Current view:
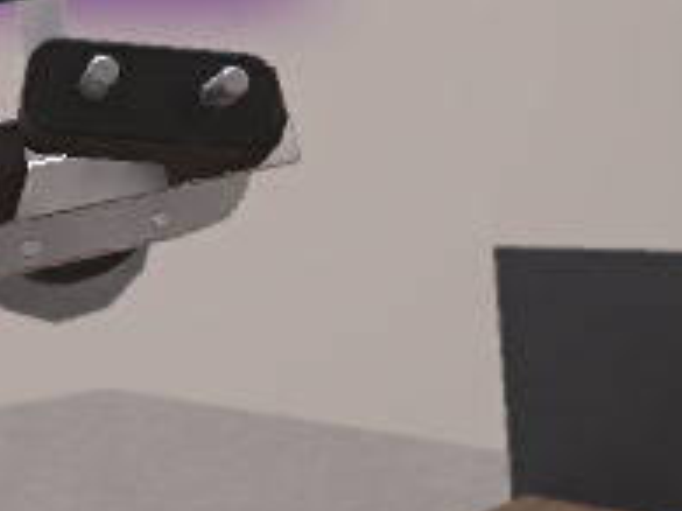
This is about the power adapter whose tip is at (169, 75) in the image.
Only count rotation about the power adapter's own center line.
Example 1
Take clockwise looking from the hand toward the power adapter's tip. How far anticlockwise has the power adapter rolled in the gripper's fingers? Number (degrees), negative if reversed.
+16
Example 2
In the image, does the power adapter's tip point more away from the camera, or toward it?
toward
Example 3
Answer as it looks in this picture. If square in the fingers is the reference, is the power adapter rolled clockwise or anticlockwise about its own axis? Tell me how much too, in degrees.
16° clockwise
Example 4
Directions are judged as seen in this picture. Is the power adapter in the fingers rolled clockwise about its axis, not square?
yes
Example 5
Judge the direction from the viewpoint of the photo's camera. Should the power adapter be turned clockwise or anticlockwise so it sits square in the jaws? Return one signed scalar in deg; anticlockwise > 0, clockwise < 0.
+16
